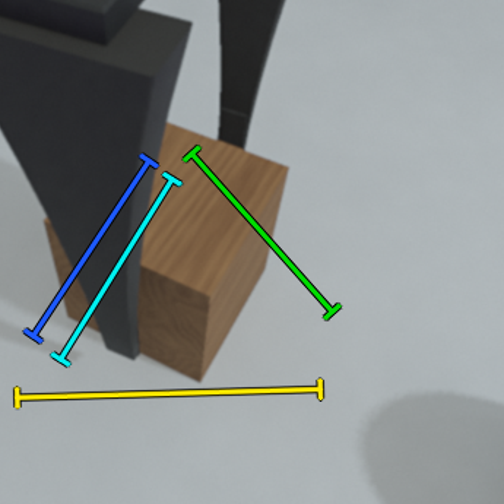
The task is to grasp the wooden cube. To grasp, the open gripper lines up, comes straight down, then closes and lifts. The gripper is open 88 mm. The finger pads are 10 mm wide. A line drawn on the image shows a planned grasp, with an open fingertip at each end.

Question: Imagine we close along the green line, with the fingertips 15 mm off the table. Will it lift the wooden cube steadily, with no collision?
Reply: No
